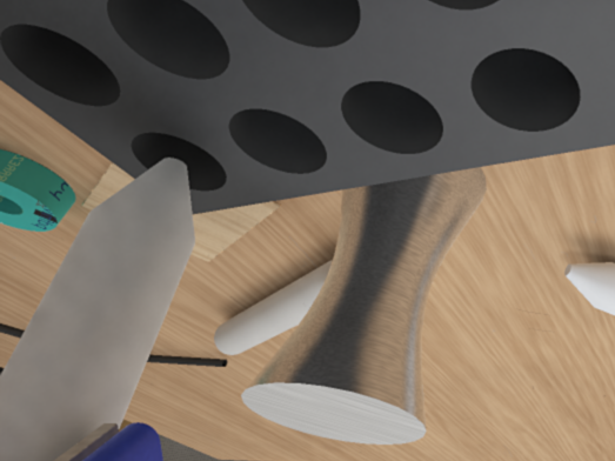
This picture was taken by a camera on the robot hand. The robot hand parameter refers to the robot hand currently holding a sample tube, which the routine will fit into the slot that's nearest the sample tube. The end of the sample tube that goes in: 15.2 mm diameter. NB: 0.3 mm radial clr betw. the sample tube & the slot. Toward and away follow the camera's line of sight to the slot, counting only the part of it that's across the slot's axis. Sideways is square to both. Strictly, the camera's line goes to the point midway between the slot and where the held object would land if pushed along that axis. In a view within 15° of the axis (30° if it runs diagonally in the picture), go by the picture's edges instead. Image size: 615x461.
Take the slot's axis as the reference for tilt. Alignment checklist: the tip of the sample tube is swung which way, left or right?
left

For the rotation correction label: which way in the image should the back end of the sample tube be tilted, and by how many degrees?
Left, 6.2°

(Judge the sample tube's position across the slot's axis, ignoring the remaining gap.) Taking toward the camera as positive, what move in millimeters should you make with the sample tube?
-1.3 mm

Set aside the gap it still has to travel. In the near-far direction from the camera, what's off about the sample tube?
It's too near the camera.

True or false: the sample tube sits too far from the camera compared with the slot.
False
